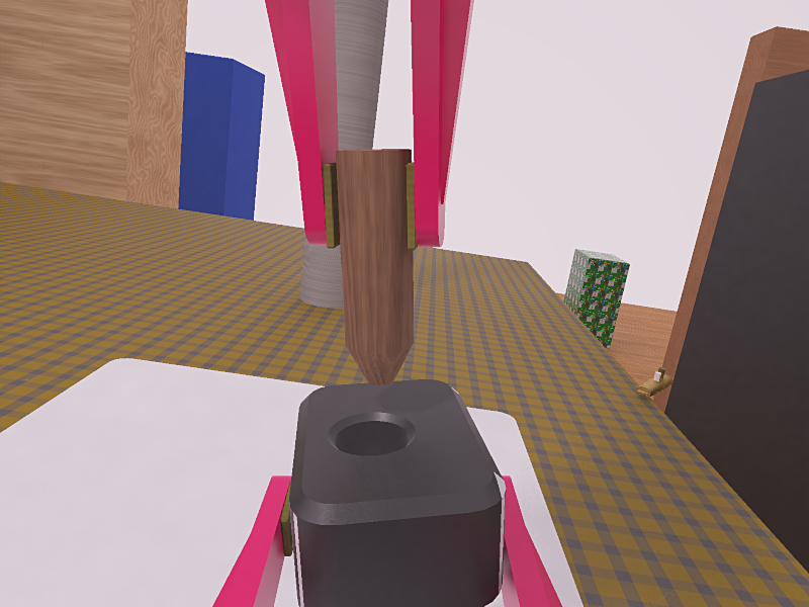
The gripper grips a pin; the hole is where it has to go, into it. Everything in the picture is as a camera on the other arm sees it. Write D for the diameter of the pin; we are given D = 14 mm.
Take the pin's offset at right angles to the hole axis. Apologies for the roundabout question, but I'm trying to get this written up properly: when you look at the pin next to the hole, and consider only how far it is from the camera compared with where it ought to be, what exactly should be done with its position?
Move it closer to the camera
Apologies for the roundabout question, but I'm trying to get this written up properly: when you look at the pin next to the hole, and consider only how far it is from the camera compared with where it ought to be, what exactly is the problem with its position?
It's too far from the camera
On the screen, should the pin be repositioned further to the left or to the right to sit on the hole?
It should be repositioned further to the left.
